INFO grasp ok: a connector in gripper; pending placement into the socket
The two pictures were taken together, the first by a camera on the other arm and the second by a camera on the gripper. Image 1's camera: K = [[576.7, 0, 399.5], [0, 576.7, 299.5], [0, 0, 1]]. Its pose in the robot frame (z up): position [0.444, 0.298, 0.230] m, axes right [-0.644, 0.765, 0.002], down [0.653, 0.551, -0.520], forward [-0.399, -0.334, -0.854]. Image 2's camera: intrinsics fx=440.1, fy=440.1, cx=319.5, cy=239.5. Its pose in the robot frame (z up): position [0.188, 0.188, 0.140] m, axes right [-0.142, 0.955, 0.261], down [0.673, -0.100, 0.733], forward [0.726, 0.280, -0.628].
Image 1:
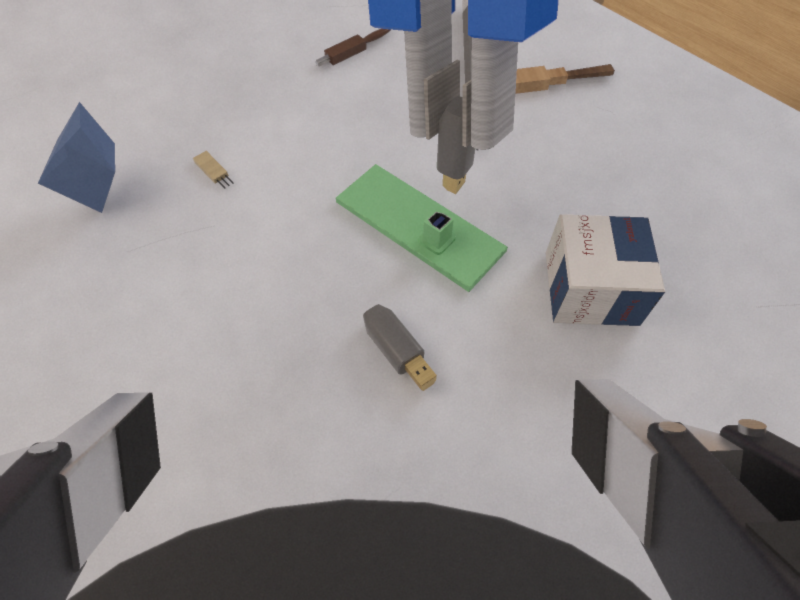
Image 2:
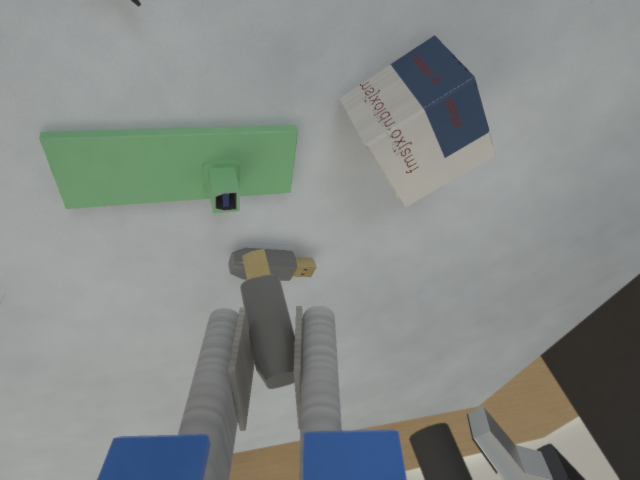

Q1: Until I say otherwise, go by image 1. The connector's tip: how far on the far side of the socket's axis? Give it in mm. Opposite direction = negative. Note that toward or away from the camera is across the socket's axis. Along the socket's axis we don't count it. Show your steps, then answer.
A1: Image 1: tip at [453, 185], socket at [438, 220]
Image 2: tip at [254, 257], socket at [226, 201]
Let g be the gap along the axis, d the offset away from image 1's camera, and s the offset to the right in image 1
s ≈ 4.6 mm
In image 1 it looks 15.0 mm out along the axis: 0.64 g + 0.77 d - 0.01 s = 15.0
In image 2 it looks 19.5 mm out along the axis: 0.69 g - 0.65 d - 0.32 s = 19.5
Solving: g = 27.4 mm, d = -3.2 mm
Answer: -3.2
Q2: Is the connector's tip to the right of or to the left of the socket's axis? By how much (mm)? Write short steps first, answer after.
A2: Tip at [453, 185], socket at [438, 220]
Gap along the axis ≈ 27.6 mm
Pushed straight in, it lands at [448, 226]
Its miss has a component of 10.0 px right
Scale that way ≈ 2.16 px/mm
Offset = 10.0 / 2.16 = 4.6 mm
Answer: Right, 4.6 mm
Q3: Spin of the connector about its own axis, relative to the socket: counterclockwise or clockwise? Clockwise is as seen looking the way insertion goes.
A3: Counterclockwise
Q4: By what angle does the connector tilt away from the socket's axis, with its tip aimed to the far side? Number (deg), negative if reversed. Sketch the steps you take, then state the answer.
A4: Tip at [453, 185]
30 mm back along its center line: [458, 132]
If it were straight, that would be at [459, 130]
The difference has a component of 2.5 px to the near side
At about 1.86 px/mm, that's 2.5 / 1.86 = 1.3 mm
Its back end leans asin(1.3 / 30) = 2° that way, so its tip points to the far side
Answer: 2
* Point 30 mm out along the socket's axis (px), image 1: [443, 174]
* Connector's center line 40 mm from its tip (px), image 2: [279, 371]
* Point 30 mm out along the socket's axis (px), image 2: [237, 265]
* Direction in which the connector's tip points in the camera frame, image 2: [-0.27, -0.76, 0.59]
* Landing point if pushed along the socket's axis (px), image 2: [241, 201]
